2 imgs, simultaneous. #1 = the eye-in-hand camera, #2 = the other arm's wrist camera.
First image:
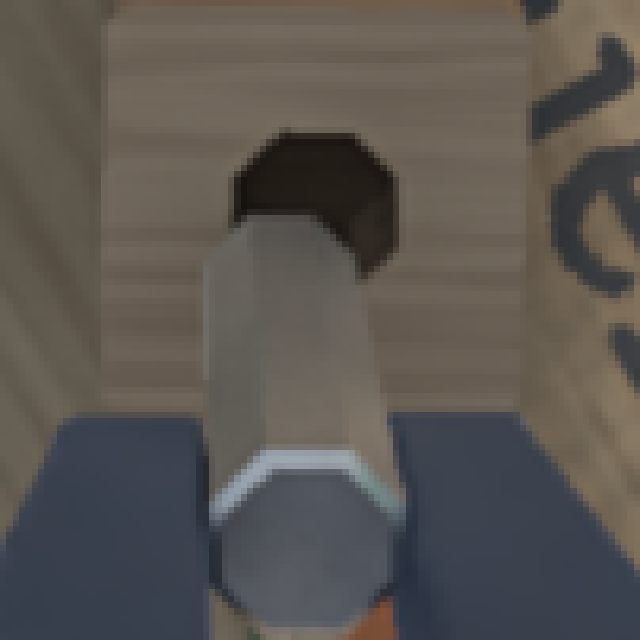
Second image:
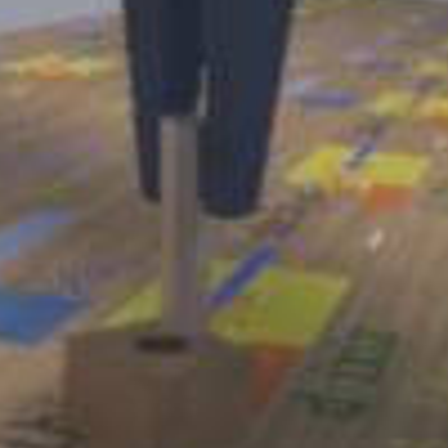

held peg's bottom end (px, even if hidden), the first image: (278, 284)
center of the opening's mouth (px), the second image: (160, 345)
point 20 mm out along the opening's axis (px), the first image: (314, 349)
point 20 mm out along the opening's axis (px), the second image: (169, 223)
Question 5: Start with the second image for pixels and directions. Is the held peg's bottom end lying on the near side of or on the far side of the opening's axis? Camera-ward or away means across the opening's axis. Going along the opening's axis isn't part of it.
far side
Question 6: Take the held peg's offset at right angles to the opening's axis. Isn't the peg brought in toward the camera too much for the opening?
No
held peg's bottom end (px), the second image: (184, 333)
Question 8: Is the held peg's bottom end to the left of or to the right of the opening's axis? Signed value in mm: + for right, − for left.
3.6
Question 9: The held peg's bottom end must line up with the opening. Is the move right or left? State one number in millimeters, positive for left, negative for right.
3.6
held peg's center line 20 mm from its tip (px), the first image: (292, 418)
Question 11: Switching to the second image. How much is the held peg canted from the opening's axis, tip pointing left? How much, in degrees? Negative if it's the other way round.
-3.3
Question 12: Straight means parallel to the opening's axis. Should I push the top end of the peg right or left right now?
Right
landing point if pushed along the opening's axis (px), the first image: (279, 272)
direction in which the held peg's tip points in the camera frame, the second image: [-0.02, 0.97, 0.22]
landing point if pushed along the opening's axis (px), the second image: (183, 344)
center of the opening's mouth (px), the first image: (314, 214)
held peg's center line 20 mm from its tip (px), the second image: (186, 211)
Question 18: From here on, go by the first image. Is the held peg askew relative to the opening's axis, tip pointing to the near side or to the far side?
far side
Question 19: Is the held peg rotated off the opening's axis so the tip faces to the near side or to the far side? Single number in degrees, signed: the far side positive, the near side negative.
2.0
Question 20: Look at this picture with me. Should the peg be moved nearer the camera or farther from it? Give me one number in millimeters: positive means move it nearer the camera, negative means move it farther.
+3.3 mm
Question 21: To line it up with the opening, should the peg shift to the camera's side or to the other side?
the camera's side
